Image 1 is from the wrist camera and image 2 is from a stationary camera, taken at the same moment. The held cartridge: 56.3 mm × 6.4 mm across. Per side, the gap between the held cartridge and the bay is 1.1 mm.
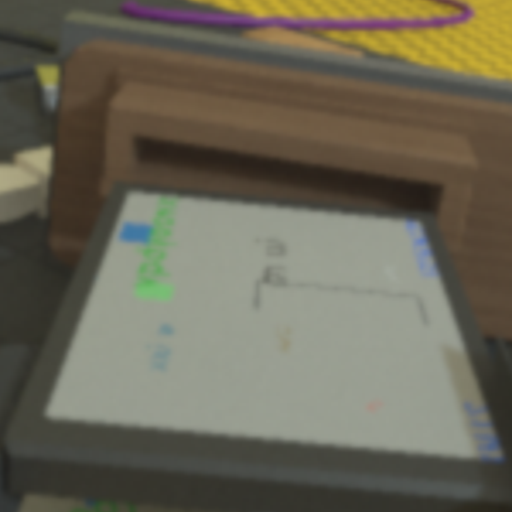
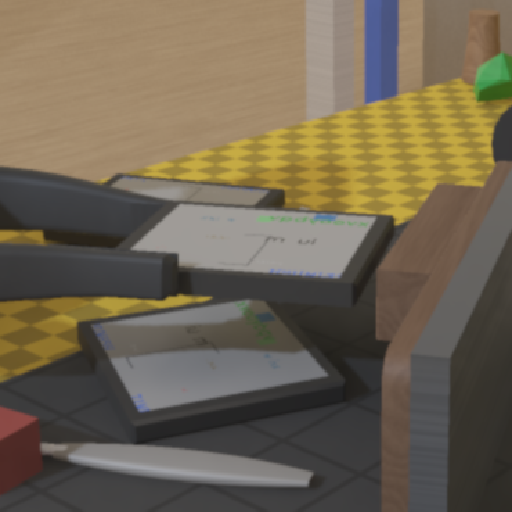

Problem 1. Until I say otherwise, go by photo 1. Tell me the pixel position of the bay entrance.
[284, 180]

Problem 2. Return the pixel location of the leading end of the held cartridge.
[272, 211]

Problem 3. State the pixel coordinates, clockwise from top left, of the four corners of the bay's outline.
[132, 134], [444, 184], [435, 226], [127, 176]

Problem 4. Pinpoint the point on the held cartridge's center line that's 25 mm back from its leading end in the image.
[272, 285]

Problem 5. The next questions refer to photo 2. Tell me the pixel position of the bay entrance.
[408, 254]

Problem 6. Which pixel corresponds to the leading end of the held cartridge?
[377, 258]

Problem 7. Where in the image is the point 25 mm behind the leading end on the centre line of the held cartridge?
[285, 251]

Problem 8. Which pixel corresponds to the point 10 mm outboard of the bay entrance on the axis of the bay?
[372, 251]

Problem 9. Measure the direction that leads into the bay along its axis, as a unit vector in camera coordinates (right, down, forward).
[0.99, 0.08, -0.12]

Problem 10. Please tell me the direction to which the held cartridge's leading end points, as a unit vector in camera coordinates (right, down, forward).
[1.00, 0.07, -0.06]

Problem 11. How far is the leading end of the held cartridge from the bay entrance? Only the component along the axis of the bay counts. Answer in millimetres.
9 mm

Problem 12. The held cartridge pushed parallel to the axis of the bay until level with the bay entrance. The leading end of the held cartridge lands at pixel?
[409, 261]

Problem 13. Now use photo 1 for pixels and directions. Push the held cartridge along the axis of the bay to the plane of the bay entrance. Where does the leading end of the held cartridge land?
[276, 190]

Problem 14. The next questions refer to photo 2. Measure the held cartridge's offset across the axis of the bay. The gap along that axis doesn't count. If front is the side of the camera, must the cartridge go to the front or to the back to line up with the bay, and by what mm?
To the front, 2 mm.

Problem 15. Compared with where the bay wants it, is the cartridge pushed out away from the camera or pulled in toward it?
Pushed out

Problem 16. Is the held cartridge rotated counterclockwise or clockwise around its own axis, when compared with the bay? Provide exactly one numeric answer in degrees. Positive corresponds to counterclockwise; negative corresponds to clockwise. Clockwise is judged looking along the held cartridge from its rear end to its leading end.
1.8

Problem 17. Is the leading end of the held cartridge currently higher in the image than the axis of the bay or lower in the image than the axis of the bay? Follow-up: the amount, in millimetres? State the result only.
2 mm lower

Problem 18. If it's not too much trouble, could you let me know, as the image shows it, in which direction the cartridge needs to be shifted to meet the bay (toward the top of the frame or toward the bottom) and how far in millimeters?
Toward the top of the frame, 2 mm

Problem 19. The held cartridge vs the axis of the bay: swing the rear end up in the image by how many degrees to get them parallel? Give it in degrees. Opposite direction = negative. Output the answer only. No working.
1.2

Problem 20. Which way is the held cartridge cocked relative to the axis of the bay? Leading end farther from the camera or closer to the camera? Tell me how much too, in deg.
3.5 degrees farther

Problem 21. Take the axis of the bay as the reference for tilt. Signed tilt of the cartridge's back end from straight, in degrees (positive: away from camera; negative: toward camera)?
-3.5°

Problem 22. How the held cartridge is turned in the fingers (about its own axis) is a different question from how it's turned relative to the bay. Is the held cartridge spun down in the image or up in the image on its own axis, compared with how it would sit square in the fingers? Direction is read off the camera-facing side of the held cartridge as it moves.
Down

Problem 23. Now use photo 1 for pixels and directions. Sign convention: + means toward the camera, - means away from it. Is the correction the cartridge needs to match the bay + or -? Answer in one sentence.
The correction is +.

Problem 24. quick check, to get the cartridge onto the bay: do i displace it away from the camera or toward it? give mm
toward the camera, 2 mm
